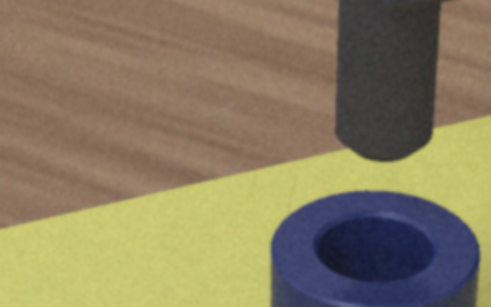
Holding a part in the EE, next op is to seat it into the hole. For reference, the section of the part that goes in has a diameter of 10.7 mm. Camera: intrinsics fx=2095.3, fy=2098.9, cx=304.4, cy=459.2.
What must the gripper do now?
It's lined up and straight, so slide it straight in.

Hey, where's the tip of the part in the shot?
[383, 144]

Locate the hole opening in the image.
[375, 245]

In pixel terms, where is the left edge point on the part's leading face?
[350, 143]

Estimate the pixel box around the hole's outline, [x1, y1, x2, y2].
[317, 213, 433, 279]

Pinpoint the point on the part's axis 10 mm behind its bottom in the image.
[386, 63]

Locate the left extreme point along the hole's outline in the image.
[317, 243]

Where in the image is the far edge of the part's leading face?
[384, 127]

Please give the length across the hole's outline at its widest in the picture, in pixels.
116

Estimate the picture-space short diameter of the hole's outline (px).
66

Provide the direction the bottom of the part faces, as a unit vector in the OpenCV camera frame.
[-0.01, 0.76, 0.65]

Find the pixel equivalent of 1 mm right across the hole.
8.8

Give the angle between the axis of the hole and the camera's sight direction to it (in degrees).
56

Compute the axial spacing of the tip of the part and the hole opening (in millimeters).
13.4

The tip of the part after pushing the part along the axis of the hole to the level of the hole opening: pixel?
[378, 246]
